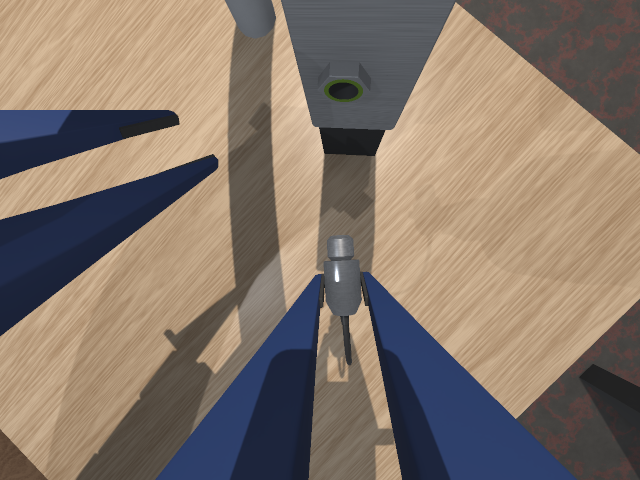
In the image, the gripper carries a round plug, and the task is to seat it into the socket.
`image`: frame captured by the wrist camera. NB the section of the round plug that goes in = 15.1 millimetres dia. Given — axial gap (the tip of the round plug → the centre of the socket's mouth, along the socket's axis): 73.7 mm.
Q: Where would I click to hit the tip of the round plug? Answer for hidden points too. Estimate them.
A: (339, 235)
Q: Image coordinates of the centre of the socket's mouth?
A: (343, 91)
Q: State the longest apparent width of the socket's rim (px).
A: 30 px
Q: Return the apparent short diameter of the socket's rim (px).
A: 17 px
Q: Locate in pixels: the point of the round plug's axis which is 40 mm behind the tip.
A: (344, 306)
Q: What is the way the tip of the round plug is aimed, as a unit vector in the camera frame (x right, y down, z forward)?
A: [-0.06, -1.00, 0.07]
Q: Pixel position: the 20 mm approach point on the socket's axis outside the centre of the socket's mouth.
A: (340, 130)
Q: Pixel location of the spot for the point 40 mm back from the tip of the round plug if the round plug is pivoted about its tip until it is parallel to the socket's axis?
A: (334, 305)
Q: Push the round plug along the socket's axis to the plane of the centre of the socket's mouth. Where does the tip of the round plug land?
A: (349, 105)
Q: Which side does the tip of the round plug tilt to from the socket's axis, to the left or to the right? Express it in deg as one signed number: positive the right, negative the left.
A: -8
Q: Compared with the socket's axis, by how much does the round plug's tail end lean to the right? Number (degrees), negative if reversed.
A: 8
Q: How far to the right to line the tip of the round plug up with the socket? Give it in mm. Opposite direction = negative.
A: -3.6
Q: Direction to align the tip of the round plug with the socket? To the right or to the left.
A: left
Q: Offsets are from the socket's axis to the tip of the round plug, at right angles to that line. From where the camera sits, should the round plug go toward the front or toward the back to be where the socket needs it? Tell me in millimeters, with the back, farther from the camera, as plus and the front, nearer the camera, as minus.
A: -13.8 mm
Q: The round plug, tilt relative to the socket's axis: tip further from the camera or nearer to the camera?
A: further
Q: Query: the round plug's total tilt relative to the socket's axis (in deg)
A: 9°
